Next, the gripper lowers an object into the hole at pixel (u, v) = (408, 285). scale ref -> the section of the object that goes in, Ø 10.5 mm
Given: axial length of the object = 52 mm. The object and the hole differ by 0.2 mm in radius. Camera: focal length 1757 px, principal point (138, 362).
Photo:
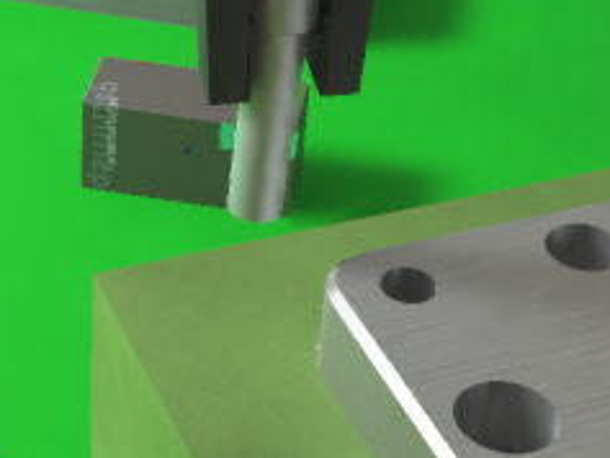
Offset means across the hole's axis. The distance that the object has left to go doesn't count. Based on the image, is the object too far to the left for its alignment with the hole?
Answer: Yes

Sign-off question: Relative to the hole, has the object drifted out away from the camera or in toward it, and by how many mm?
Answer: Out away from the camera, 6.4 mm

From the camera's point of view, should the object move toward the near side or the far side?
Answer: Toward the near side.

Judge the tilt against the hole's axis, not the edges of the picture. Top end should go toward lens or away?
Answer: toward

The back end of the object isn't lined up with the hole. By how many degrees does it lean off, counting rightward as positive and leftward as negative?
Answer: +2°
